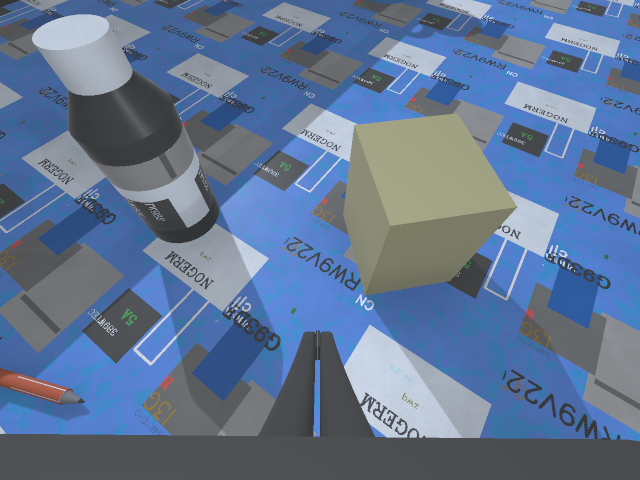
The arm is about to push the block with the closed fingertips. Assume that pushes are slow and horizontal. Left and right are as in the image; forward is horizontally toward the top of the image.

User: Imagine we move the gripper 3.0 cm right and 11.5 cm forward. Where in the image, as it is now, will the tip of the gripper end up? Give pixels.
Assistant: (363, 161)

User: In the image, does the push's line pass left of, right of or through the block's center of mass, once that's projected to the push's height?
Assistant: Left of it

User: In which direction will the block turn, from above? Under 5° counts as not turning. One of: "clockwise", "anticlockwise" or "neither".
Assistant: clockwise

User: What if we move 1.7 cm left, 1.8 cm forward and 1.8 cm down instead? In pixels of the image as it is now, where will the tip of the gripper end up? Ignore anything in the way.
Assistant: (286, 312)

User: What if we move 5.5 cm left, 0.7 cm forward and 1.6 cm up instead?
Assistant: (193, 311)

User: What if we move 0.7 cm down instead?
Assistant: (317, 340)

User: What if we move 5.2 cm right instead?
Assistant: (427, 336)

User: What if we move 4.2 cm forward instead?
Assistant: (318, 258)

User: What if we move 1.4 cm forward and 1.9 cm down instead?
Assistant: (317, 319)

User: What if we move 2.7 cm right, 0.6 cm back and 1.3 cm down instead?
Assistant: (371, 354)
